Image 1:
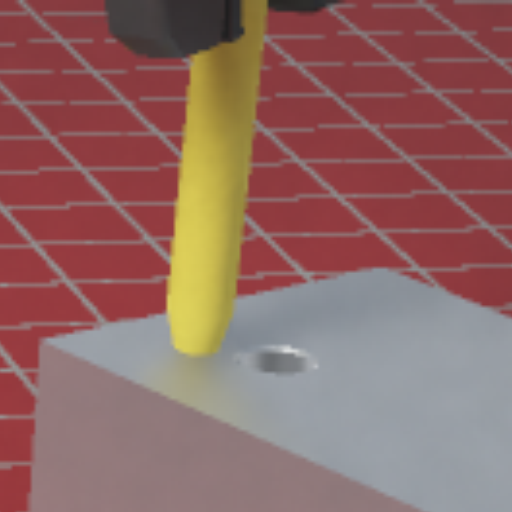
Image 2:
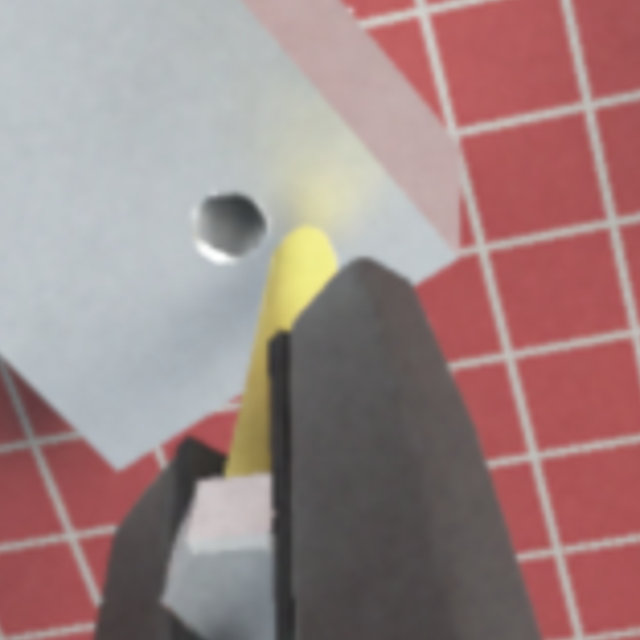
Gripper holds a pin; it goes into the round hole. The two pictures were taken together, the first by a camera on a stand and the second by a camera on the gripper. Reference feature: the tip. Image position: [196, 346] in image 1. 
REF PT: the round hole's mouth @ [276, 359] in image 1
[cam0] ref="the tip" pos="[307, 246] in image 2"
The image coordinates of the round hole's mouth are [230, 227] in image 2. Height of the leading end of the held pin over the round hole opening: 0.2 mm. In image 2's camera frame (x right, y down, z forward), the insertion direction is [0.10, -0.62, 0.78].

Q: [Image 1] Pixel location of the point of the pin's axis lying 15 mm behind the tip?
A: [221, 106]
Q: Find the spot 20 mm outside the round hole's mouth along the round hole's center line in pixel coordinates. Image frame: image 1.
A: [306, 32]
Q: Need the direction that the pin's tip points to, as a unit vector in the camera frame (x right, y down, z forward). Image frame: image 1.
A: [-0.06, 0.86, 0.51]
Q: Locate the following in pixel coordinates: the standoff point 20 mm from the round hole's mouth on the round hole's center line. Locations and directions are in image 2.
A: [196, 404]
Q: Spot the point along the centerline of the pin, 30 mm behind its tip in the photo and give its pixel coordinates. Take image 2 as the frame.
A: [256, 516]
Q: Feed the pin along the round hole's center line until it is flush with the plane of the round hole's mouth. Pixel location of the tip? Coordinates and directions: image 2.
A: [307, 245]
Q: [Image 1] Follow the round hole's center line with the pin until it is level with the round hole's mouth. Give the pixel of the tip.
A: [195, 350]
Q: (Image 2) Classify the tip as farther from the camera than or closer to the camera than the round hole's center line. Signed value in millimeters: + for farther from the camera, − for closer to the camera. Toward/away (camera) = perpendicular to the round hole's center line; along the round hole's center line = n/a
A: 0
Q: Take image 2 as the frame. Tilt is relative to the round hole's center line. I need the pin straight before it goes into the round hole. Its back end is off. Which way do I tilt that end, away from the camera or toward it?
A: Away from the camera.
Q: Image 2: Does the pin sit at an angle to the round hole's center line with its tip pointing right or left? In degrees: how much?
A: Right, 1.4°
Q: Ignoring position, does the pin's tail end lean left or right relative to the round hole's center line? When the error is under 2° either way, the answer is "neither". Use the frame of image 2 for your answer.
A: neither
